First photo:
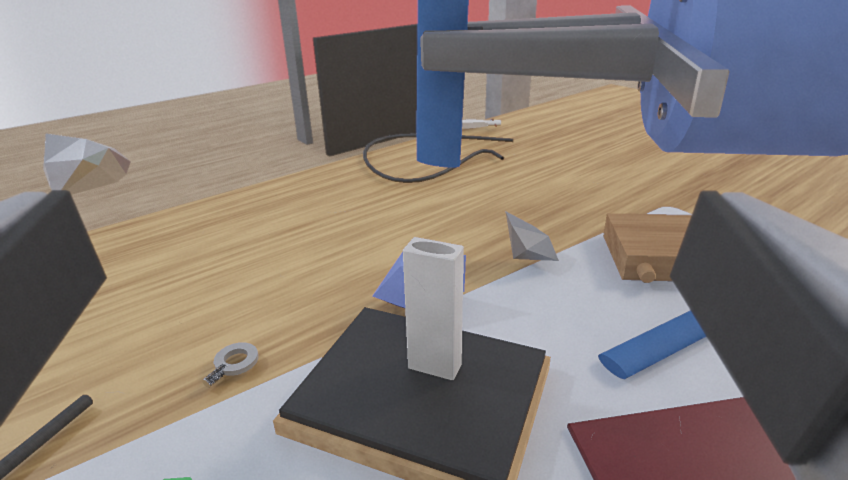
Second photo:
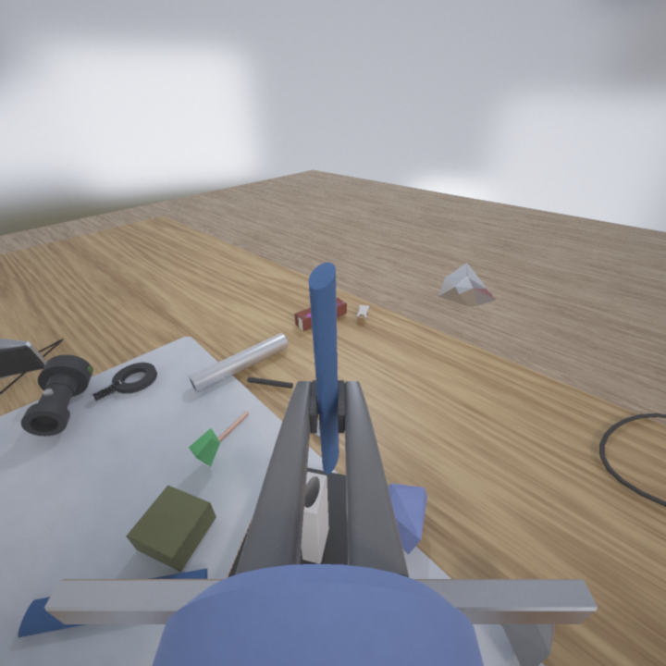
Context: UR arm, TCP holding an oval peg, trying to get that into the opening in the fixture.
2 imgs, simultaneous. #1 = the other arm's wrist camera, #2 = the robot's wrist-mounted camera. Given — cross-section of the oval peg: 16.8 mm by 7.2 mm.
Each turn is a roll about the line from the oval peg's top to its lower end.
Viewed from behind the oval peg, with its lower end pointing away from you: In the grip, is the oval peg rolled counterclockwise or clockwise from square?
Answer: clockwise

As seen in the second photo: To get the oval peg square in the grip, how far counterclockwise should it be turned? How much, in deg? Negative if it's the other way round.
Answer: 11

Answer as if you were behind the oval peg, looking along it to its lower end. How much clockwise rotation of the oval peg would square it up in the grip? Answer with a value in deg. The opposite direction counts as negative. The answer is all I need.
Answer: -11
